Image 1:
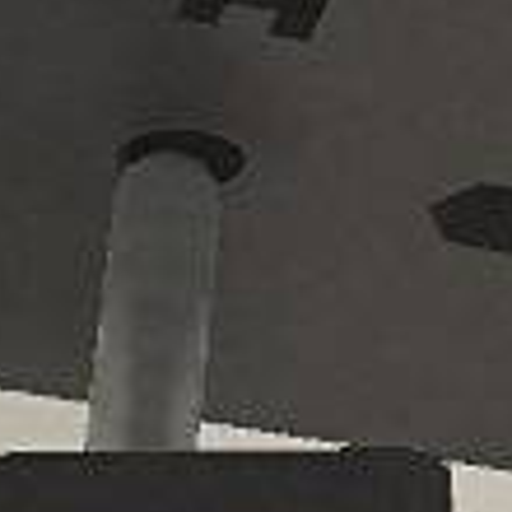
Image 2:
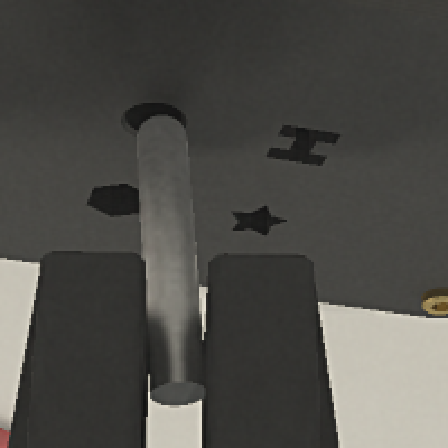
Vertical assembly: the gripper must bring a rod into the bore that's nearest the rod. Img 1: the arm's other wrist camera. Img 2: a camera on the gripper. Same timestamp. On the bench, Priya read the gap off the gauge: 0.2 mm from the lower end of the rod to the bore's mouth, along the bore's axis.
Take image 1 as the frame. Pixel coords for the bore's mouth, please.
[184, 165]
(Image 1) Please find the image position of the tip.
[172, 161]
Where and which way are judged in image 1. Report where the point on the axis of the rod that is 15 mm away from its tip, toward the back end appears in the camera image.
[141, 439]
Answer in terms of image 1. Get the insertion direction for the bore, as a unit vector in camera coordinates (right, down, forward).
[0.08, -0.83, 0.55]
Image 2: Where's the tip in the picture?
[160, 120]
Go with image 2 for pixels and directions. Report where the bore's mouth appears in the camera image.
[154, 121]
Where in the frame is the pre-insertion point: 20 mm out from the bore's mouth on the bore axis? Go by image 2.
[148, 304]
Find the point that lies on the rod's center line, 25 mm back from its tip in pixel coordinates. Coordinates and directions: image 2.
[175, 354]
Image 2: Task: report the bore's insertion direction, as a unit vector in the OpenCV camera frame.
[0.01, -0.79, 0.61]
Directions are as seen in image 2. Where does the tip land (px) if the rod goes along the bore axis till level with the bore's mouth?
[160, 118]
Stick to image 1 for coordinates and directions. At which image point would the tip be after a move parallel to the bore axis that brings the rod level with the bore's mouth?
[172, 157]
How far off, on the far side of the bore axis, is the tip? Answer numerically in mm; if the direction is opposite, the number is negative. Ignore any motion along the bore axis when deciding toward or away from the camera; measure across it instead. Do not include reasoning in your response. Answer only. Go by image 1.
-0.6
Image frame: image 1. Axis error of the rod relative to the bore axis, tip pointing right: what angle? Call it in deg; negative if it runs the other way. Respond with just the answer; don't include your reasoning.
1
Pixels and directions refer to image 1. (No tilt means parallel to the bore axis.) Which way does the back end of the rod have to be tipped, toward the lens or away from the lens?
Away from the lens
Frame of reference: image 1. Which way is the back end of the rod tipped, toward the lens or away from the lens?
Toward the lens
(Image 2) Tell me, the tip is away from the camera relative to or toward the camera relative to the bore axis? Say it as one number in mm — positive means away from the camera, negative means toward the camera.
-0.6
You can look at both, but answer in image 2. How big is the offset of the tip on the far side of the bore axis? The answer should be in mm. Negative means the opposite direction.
-0.6
